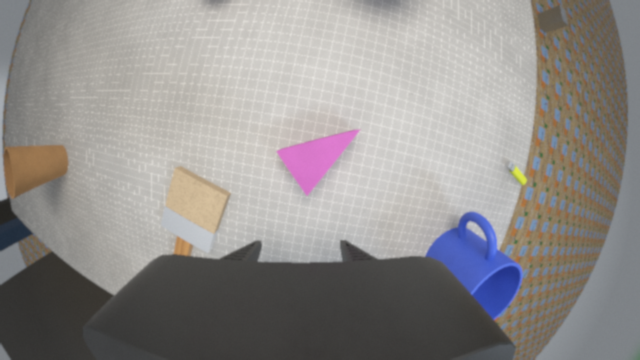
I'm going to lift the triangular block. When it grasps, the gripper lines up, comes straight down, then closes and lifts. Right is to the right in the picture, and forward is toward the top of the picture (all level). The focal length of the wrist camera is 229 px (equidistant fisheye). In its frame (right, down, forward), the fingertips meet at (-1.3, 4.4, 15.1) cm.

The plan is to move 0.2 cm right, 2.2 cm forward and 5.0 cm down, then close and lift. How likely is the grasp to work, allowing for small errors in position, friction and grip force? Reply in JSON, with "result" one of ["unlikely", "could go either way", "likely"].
{"result": "could go either way"}

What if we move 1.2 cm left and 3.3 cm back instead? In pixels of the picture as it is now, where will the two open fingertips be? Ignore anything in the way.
(251, 280) and (322, 281)
